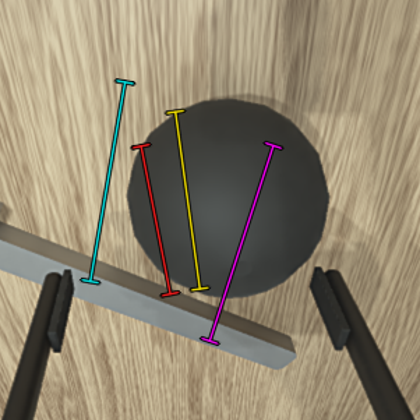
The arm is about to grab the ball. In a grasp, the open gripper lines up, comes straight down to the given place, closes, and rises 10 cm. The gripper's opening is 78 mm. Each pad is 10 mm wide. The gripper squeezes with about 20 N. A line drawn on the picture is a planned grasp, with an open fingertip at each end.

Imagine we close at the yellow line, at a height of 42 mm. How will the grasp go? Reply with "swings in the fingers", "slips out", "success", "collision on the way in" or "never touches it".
success
